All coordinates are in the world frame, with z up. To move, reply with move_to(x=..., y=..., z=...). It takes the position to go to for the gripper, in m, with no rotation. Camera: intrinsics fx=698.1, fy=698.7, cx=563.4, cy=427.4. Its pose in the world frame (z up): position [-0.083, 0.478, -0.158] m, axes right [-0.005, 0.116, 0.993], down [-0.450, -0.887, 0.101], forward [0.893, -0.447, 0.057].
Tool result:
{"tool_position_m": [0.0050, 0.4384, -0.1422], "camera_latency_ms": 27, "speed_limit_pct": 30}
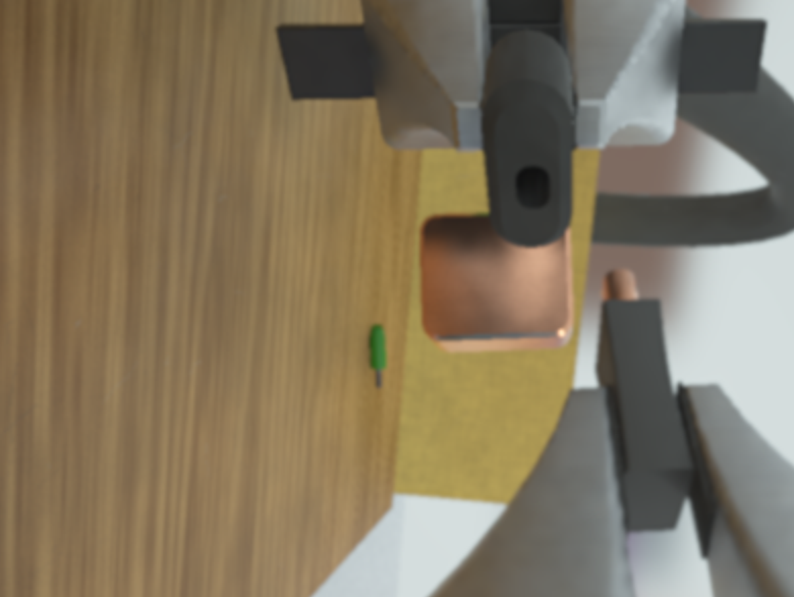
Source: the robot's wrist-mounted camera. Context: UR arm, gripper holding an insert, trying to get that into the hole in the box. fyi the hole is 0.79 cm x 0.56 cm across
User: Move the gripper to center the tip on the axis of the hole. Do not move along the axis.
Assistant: move_to(x=0.0006, y=0.4457, z=-0.1565)
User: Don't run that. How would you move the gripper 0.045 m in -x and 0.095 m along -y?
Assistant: move_to(x=-0.0400, y=0.3434, z=-0.1422)
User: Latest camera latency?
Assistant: 27 ms
